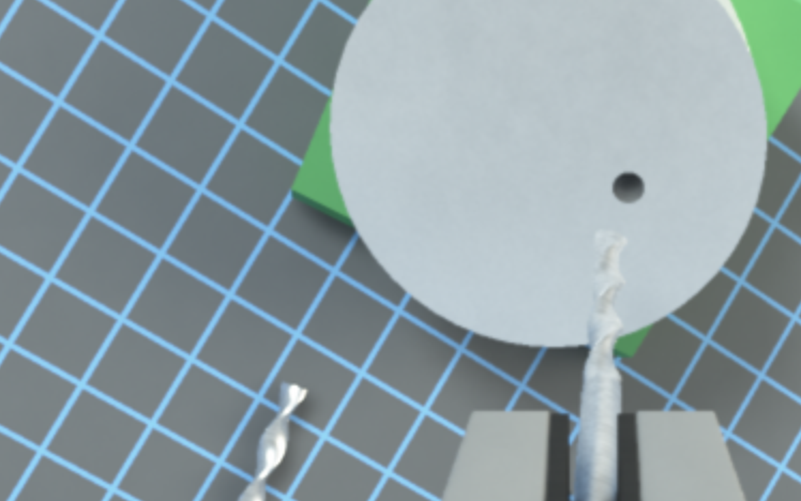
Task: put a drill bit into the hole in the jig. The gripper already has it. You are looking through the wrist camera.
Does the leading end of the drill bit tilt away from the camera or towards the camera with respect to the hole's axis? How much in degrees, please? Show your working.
Leading end at (611, 237)
50 mm back along its center line: (597, 460)
If it were straight, that would be at (608, 423)
The difference has a component of 37.8 px away from the camera
At about 8.2 px/mm, that's 37.8 / 8.2 = 4.6 mm
Its rear end leans asin(4.6 / 50) = 5° that way, so its leading end points towards the camera
Final answer: Towards, 5 degrees

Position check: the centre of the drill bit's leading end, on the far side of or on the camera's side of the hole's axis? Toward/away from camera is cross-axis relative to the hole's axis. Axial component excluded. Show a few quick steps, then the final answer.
Leading end at (611, 237), hole at (628, 187)
Gap along the axis ≈ 12.5 mm
Pushed straight in, it lands at (611, 204)
Its miss has a component of 16.4 px away from the camera
Scale that way ≈ 6.68 px/mm
Offset = 16.4 / 6.68 = 2.5 mm
Final answer: Far side

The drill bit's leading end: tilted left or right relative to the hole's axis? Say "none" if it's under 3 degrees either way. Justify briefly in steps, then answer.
Leading end at (611, 237)
50 mm back along its center line: (597, 460)
If it were straight, that would be at (608, 423)
The difference has a component of 11.5 px left
At about 9.6 px/mm, that's 11.5 / 9.6 = 1.2 mm
Its rear end leans asin(1.2 / 50) = 1° that way, so its leading end points right
Final answer: none
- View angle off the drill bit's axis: 27 degrees
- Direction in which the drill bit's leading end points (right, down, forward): [0.04, -0.63, 0.78]
